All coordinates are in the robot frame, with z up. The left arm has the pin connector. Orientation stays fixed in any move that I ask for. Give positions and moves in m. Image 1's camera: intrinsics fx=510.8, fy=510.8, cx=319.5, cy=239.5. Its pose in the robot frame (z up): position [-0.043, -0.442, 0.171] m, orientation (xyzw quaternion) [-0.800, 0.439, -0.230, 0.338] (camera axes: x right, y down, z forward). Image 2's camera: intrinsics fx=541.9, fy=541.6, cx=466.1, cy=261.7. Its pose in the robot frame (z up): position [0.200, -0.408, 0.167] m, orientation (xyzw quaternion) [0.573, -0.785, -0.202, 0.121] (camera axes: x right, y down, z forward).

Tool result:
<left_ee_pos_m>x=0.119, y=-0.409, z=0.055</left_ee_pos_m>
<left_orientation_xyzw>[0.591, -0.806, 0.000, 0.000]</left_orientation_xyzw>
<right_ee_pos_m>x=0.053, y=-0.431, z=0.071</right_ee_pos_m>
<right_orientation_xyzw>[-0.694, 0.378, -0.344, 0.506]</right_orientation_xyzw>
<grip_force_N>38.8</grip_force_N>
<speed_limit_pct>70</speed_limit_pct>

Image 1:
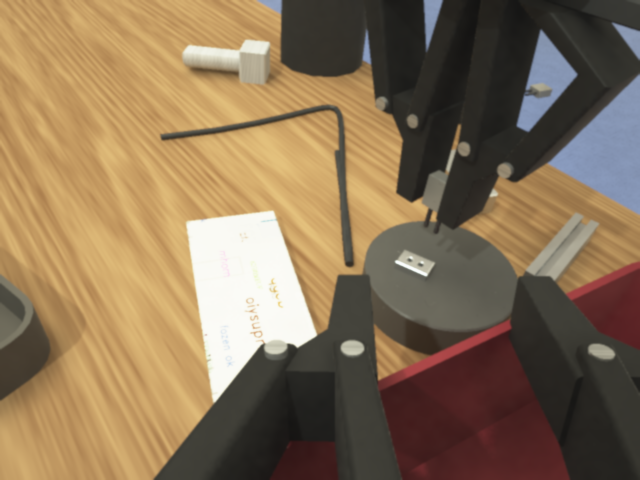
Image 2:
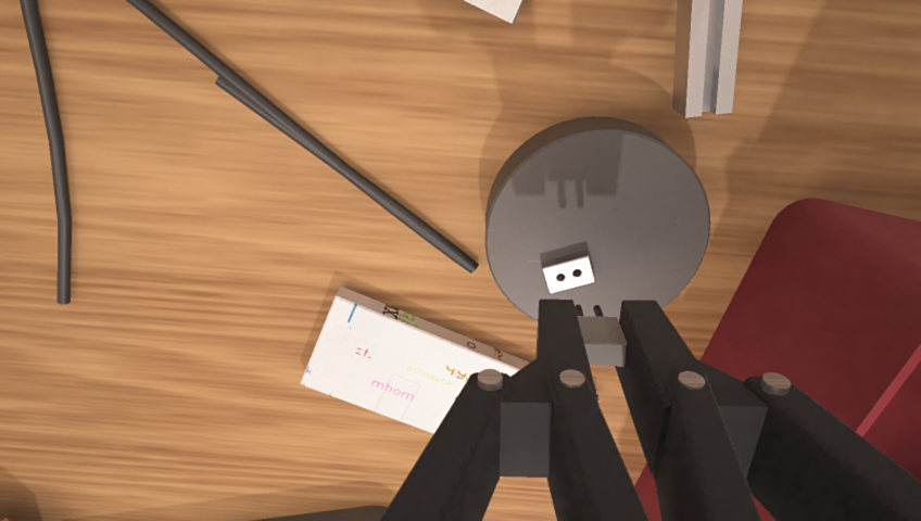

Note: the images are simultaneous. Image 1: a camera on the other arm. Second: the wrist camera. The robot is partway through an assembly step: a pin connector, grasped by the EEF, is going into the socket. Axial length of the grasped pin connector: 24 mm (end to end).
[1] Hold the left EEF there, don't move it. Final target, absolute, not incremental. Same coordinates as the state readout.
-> x=0.119, y=-0.409, z=0.055
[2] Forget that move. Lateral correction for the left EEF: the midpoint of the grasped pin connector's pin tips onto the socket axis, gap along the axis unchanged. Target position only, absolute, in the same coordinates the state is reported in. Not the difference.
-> x=0.119, y=-0.406, z=0.055
